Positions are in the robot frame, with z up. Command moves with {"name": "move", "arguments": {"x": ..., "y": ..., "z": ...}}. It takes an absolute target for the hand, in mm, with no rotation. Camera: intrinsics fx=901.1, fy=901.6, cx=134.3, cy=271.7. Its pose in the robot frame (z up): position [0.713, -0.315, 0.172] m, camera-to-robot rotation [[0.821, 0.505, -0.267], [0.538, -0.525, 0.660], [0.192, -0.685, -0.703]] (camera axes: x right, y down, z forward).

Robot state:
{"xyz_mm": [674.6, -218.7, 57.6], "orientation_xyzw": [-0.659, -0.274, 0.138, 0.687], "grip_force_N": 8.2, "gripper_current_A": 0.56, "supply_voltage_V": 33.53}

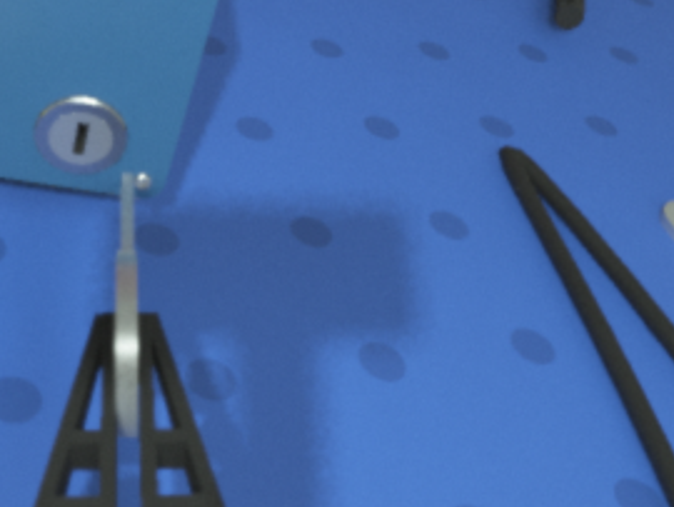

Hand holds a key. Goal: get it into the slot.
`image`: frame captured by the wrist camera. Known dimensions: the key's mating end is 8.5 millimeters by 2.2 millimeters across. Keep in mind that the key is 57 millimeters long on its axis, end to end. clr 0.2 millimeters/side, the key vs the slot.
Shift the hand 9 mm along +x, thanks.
{"name": "move", "arguments": {"x": 683.6, "y": -218.7, "z": 57.6}}
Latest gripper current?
0.56 A
